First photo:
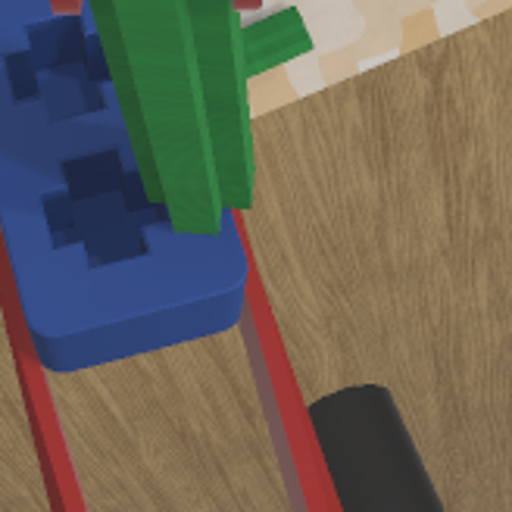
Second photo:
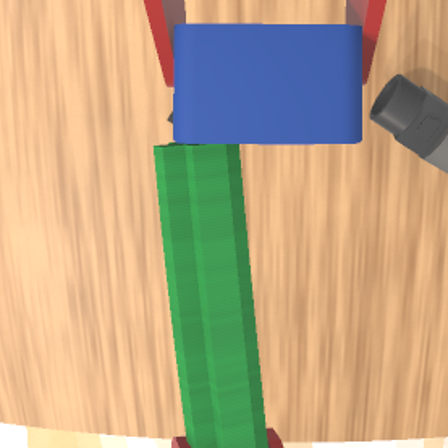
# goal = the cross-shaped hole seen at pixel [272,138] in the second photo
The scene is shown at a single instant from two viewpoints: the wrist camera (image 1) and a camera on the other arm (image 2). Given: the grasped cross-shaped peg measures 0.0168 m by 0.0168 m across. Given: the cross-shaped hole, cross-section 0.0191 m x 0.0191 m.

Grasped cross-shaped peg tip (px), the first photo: (202, 185)
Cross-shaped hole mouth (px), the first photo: (103, 205)
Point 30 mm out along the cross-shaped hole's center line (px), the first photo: (94, 128)
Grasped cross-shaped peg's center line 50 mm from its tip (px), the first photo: (175, 48)
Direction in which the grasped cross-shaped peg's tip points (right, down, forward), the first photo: [0.09, 0.51, 0.85]
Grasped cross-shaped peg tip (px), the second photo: (195, 142)
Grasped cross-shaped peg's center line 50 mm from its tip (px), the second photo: (218, 365)
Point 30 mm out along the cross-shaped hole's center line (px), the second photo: (271, 275)
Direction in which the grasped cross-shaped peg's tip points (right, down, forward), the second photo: [-0.09, -0.99, 0.06]
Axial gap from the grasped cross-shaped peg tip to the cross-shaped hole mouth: 1.0 mm
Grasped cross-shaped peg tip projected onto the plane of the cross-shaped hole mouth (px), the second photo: (195, 137)
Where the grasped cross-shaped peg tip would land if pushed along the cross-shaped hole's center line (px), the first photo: (202, 187)
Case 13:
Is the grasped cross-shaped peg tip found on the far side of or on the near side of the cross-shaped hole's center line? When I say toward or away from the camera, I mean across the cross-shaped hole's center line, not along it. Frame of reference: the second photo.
Near side
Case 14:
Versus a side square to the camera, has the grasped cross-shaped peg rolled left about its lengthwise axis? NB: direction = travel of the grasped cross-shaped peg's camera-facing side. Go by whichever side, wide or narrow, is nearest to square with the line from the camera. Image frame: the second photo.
No
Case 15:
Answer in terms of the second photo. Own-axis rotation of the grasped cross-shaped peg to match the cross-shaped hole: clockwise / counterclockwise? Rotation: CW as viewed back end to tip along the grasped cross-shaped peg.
Counterclockwise
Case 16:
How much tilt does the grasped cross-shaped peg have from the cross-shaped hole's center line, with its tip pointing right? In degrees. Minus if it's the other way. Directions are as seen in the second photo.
-5.2
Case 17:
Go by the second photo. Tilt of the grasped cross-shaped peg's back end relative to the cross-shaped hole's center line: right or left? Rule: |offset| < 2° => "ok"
Right
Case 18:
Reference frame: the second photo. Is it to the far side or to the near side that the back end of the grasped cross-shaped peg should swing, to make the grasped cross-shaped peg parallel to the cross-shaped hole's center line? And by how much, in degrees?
Near side, 0.2°
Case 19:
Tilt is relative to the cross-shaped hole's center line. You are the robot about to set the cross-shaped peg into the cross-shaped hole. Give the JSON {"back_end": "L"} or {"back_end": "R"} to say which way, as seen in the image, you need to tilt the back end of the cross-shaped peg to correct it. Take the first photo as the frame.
{"back_end": "R"}
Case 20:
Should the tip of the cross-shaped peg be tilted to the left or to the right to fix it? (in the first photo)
The tip should be tilted to the left.
